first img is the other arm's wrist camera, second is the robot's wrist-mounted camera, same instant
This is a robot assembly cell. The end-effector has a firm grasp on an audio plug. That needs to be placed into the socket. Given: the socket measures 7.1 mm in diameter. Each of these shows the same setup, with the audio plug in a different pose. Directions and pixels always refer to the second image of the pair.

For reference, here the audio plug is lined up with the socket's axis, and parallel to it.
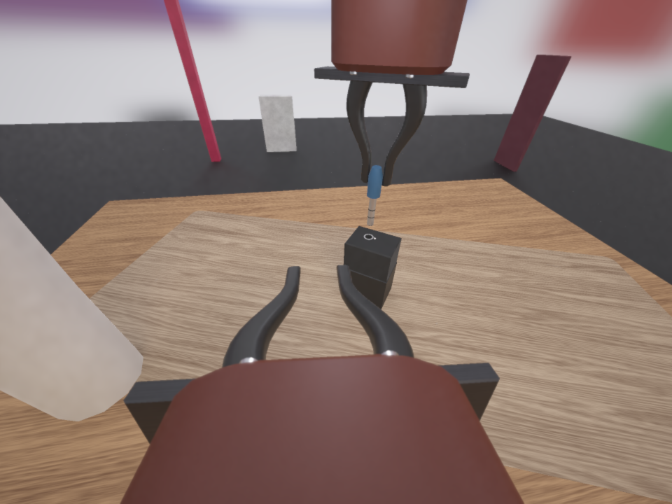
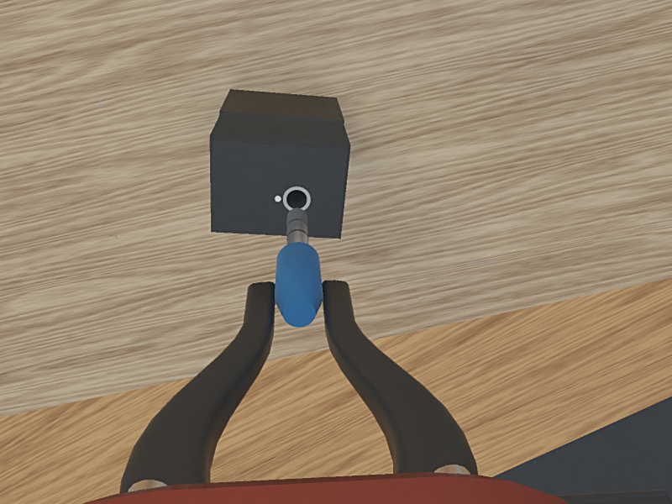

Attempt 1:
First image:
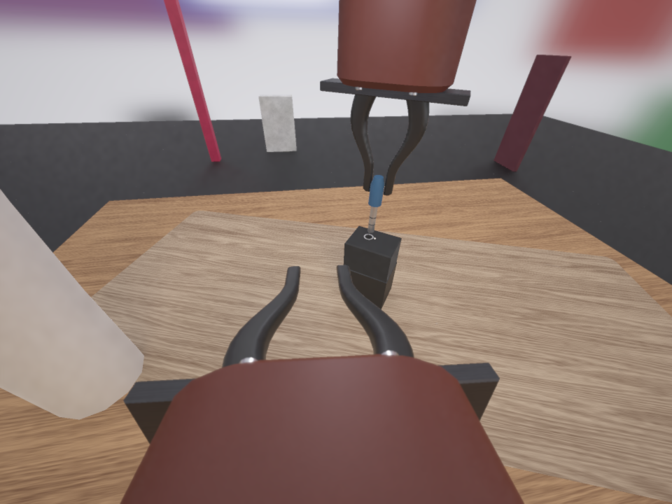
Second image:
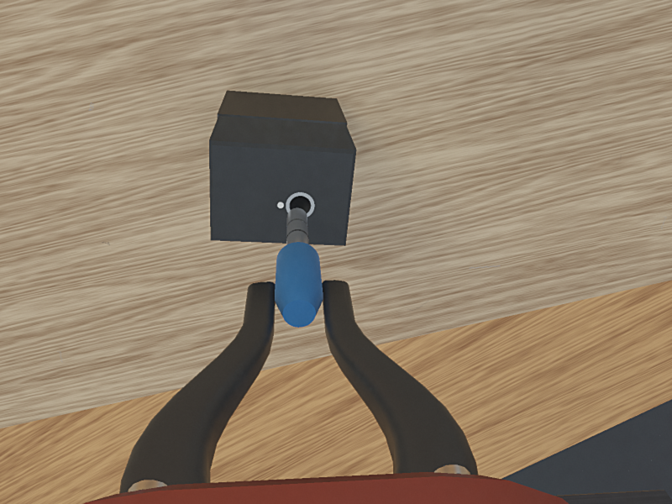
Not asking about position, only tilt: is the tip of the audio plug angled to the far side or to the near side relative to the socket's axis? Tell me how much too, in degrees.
0.2 deg to the far side
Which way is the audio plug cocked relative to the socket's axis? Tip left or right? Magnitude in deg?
1.2 deg right
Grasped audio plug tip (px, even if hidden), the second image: (297, 216)
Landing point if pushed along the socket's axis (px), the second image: (296, 208)
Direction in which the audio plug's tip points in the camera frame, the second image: [-0.07, -0.47, 0.88]

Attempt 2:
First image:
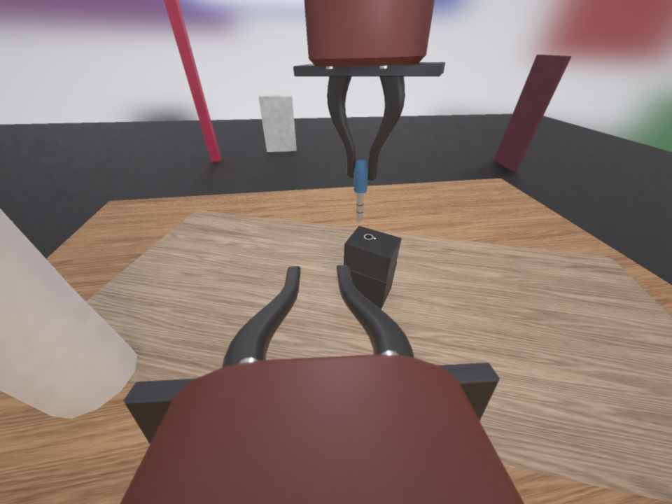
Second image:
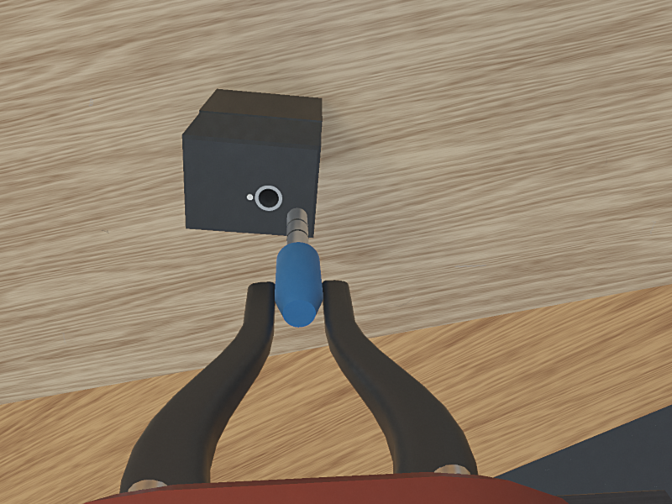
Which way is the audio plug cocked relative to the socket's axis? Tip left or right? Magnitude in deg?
2.6 deg left
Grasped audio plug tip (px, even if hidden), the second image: (297, 216)
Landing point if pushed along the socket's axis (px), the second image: (298, 196)
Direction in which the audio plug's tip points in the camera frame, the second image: [-0.07, -0.47, 0.88]

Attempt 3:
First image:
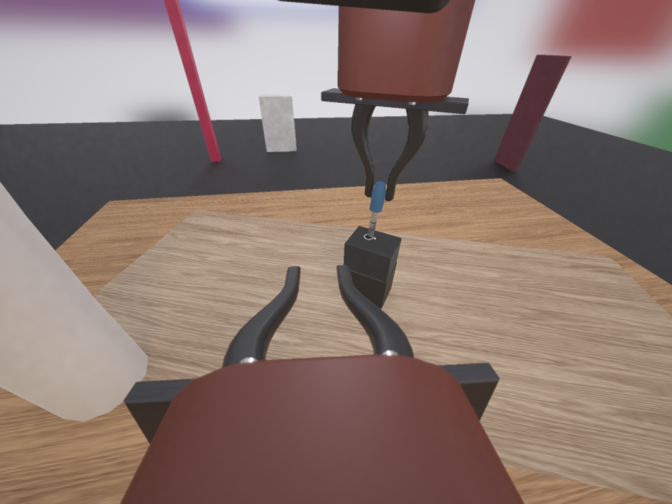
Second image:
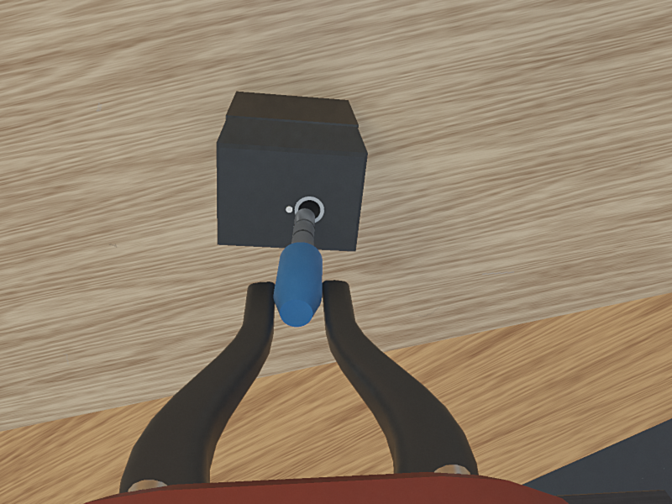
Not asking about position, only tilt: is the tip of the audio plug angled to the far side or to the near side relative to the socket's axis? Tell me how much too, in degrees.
0.4 deg to the far side
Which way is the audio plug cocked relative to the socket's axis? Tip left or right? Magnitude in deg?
3.3 deg right
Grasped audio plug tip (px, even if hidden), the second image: (305, 216)
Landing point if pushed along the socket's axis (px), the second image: (305, 216)
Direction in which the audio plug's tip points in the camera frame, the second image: [-0.01, -0.46, 0.89]

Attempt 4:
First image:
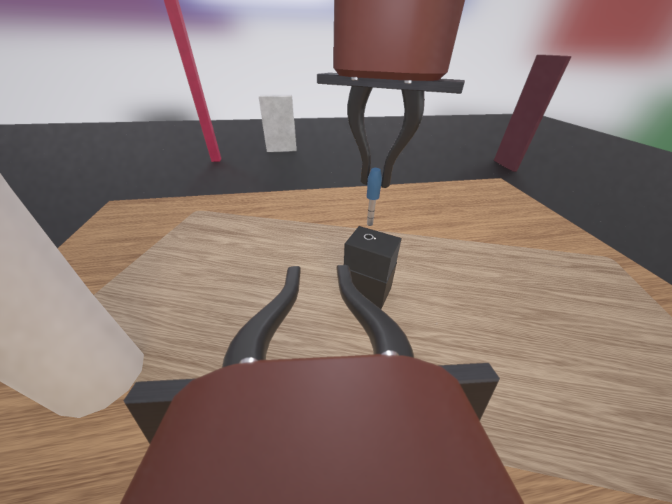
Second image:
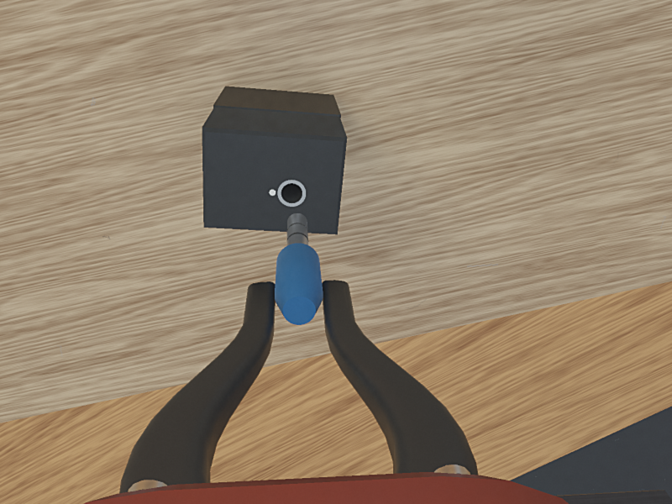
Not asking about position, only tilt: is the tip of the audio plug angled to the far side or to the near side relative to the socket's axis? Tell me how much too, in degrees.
1.3 deg to the far side
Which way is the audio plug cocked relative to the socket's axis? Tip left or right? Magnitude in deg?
0.0 deg
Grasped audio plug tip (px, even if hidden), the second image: (297, 221)
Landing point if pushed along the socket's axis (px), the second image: (297, 209)
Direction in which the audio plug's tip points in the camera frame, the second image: [-0.07, -0.42, 0.90]
